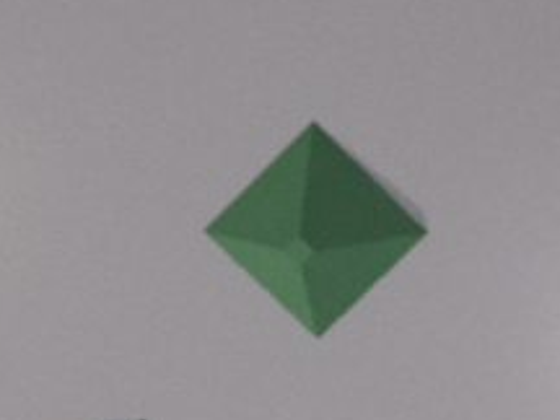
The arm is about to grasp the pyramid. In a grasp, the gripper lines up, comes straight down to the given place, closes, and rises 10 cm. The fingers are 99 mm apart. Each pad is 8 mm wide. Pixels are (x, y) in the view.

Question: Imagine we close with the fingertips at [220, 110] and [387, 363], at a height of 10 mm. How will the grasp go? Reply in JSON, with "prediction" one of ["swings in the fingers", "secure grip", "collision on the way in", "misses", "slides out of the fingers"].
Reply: {"prediction": "slides out of the fingers"}
